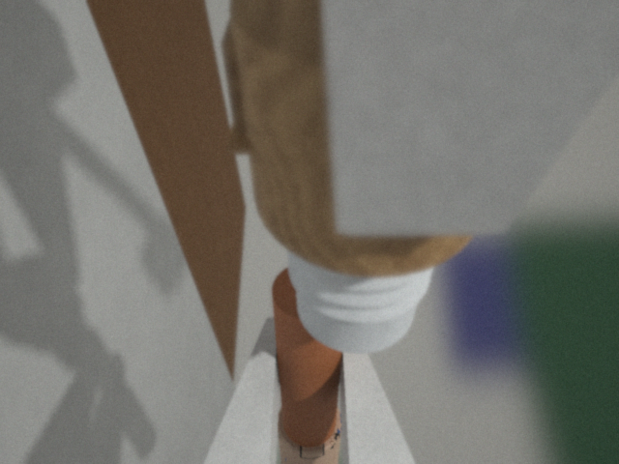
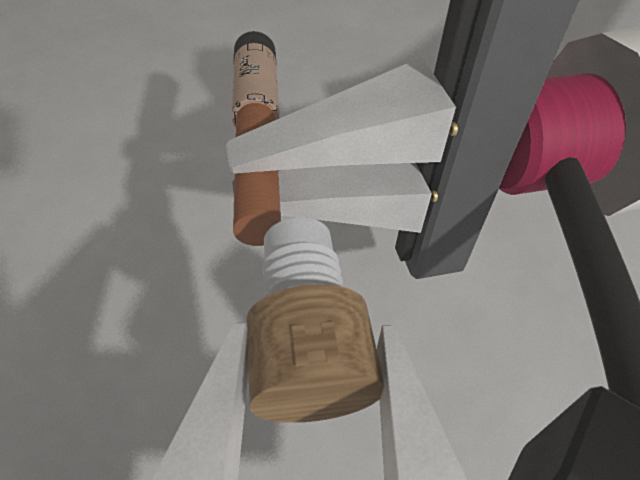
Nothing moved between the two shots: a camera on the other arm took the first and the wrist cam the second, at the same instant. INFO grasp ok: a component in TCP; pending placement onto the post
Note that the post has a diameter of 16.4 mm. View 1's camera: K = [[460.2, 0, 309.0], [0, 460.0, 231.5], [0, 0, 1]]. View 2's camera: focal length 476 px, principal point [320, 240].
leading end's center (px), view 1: [355, 302]
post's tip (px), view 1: [309, 289]
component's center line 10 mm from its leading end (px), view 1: [358, 266]
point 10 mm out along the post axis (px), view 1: [309, 257]
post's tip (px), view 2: [257, 230]
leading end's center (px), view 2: [297, 239]
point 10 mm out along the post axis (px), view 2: [257, 254]
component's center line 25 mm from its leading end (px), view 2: [306, 308]
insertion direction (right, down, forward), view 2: [-0.09, -0.77, 0.63]
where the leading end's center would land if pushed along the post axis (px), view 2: [294, 212]
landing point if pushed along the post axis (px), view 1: [351, 339]
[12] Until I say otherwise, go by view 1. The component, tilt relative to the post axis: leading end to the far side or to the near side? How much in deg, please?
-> 2 deg to the far side
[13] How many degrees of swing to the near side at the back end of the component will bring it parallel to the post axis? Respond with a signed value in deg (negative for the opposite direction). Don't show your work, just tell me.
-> -2
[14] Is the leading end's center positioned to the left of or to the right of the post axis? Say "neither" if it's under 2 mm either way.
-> right
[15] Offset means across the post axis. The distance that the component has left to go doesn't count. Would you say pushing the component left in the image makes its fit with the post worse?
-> No
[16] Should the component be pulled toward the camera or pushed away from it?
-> pushed
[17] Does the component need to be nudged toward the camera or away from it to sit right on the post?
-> Away from it
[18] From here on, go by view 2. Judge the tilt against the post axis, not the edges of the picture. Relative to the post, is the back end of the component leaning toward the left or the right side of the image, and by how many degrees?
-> Toward the right side, 2 degrees
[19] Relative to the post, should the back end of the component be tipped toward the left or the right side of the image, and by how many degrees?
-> Toward the left side, 2 degrees
